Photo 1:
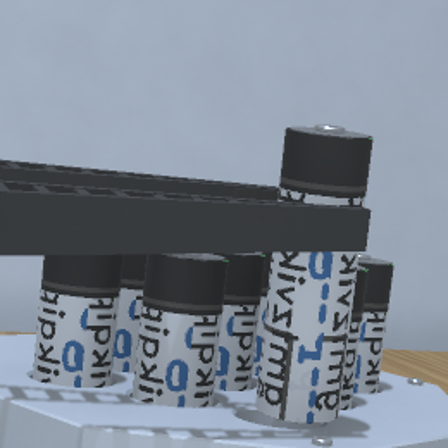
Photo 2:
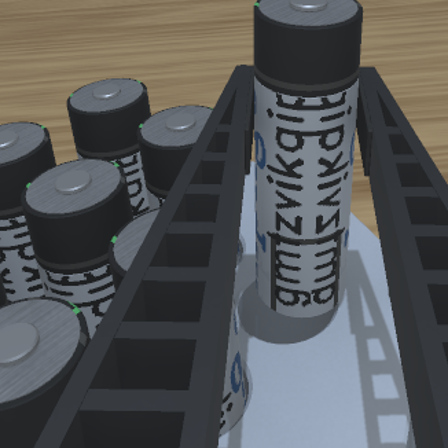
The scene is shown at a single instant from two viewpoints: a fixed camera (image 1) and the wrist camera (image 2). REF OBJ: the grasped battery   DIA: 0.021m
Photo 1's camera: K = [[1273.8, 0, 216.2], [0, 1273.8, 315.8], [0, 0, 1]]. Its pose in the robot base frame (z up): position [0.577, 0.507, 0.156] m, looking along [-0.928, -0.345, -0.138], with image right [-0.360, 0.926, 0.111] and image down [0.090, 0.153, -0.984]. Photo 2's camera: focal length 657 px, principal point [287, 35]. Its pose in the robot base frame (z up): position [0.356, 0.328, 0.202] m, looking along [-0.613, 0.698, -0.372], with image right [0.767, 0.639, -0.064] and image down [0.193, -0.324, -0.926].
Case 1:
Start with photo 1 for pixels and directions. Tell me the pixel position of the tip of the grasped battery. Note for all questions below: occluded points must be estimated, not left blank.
[296, 411]
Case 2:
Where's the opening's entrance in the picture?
[279, 417]
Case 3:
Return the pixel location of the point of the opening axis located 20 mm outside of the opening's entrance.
[288, 339]
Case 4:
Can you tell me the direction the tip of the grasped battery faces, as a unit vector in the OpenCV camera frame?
[-0.10, 0.97, 0.22]
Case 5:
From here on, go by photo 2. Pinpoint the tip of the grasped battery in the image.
[300, 283]
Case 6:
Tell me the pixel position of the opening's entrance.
[286, 301]
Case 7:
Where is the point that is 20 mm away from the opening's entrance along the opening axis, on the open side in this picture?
[280, 231]
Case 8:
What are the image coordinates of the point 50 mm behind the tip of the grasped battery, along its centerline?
[305, 97]
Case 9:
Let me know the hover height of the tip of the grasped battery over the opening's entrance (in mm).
2.5 mm
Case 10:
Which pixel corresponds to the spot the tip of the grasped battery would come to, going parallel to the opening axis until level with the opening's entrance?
[301, 291]
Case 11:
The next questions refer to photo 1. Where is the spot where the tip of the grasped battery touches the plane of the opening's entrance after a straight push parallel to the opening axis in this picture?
[295, 421]
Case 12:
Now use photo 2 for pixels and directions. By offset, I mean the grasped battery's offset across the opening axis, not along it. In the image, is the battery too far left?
No
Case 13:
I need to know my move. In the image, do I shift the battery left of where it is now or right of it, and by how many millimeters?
Left of it, 3.7 mm
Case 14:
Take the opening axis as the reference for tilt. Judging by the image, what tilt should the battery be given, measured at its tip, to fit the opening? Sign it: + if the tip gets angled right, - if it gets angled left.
4°
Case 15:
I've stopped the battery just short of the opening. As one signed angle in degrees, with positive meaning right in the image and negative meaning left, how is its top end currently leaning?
4°
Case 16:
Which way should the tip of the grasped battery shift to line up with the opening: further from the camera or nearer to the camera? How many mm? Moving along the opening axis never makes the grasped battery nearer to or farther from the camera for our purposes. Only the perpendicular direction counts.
Nearer, 2.9 mm
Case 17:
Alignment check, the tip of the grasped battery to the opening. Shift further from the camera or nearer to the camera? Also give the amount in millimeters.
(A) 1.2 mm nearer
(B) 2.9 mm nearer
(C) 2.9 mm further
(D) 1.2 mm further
B
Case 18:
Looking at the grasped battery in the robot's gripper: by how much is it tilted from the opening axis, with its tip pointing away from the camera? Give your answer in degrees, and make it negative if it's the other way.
+2
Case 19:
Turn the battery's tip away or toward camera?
toward
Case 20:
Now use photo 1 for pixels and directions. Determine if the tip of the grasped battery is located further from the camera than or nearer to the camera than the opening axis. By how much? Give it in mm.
Nearer, 2.1 mm
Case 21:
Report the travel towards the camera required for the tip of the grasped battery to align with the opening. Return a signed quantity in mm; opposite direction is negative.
-2.1
